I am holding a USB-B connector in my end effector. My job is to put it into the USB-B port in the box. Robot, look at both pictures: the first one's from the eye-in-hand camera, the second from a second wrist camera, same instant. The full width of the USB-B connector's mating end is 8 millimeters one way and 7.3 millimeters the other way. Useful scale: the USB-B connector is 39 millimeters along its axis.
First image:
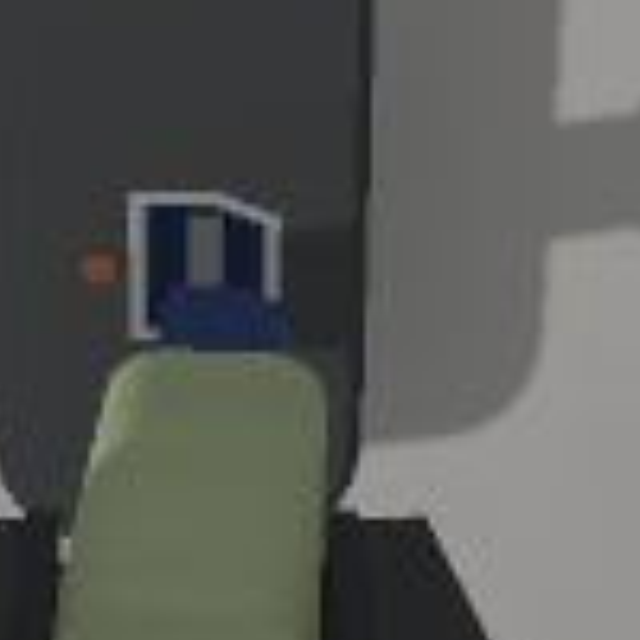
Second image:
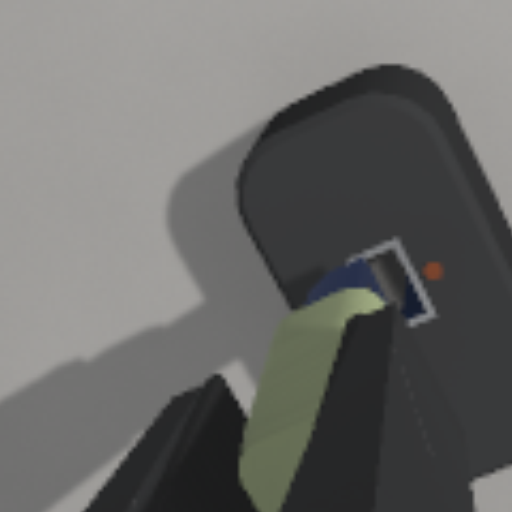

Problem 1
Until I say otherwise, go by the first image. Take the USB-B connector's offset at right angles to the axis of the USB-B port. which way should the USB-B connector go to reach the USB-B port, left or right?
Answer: left
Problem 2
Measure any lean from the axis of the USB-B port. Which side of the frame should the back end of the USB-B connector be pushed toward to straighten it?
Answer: Right
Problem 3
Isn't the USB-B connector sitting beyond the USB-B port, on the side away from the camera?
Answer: Yes
